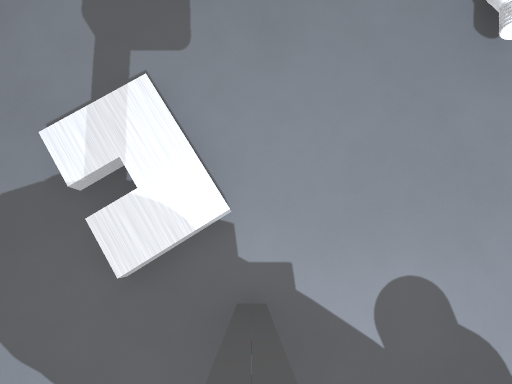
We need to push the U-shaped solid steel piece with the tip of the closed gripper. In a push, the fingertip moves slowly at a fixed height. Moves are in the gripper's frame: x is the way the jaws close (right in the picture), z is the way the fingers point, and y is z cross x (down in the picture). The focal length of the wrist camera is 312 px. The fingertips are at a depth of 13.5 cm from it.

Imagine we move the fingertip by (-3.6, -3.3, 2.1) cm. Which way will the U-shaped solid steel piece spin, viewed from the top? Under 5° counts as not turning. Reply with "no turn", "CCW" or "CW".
no turn

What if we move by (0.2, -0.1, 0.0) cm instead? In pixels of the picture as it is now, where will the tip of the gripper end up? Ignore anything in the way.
(255, 308)
